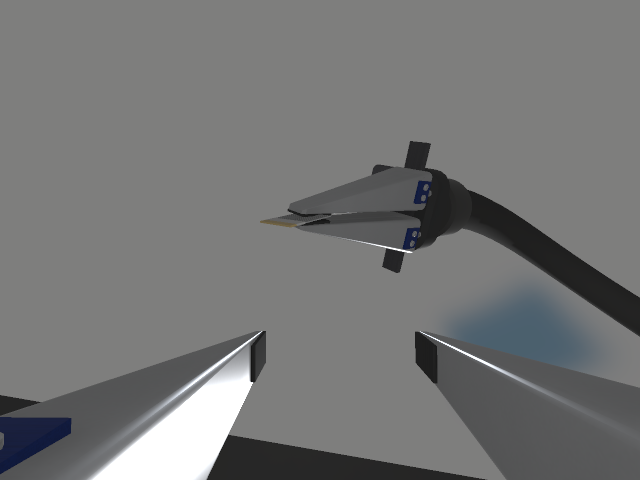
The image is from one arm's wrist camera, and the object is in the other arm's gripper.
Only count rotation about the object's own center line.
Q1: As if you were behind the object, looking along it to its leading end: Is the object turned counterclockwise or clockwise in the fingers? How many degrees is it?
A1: 11° clockwise
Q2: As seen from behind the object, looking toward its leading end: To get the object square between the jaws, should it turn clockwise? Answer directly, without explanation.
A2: no
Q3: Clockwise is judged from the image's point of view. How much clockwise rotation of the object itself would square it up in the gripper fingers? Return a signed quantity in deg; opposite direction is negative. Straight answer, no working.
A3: +11
